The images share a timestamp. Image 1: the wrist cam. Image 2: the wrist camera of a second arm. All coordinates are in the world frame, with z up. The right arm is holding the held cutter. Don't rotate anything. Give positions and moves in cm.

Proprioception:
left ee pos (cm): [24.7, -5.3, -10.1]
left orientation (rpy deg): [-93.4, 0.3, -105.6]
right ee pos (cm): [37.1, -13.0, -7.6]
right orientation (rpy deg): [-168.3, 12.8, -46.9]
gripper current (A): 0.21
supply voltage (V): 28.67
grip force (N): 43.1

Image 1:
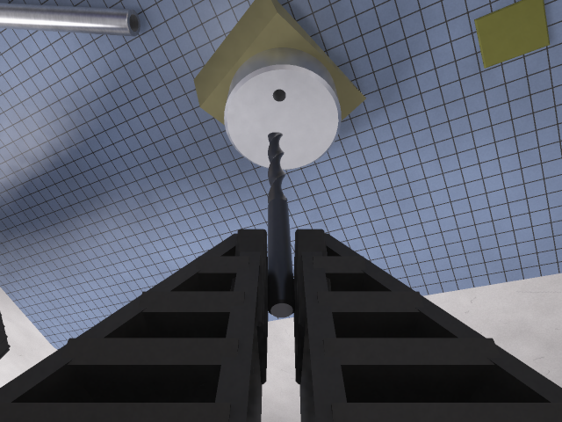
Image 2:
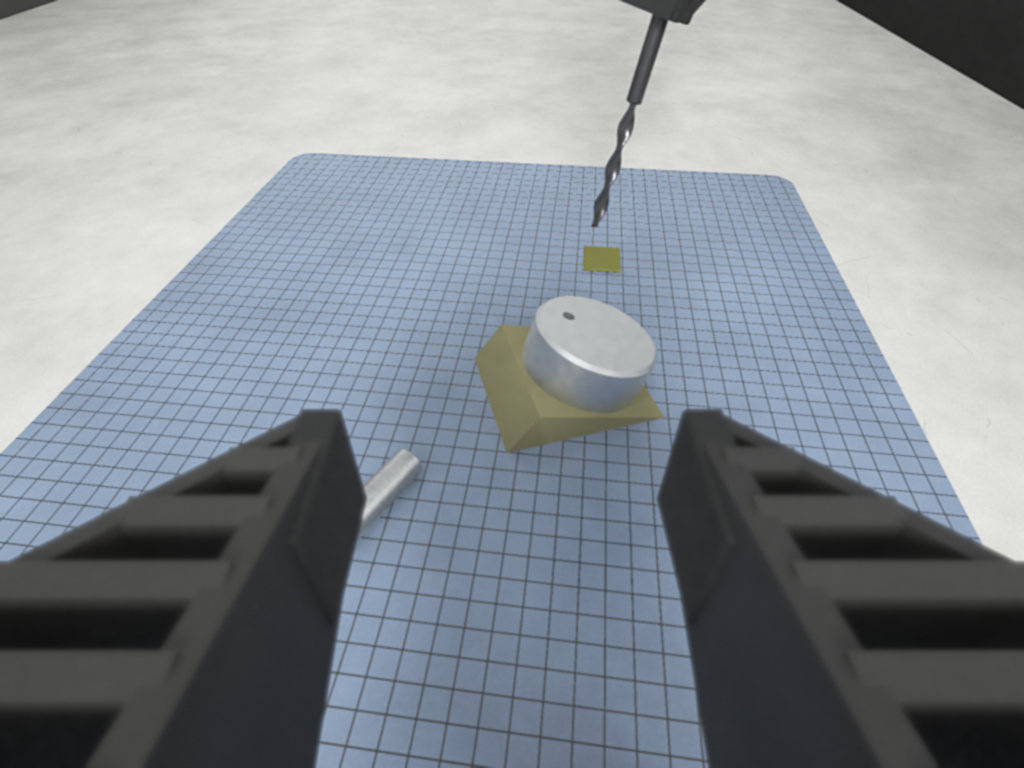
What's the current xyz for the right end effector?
[37.1, -13.0, -7.6]

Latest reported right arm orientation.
[-168.3, 12.8, -46.9]

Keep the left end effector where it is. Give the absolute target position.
[24.7, -5.3, -10.1]
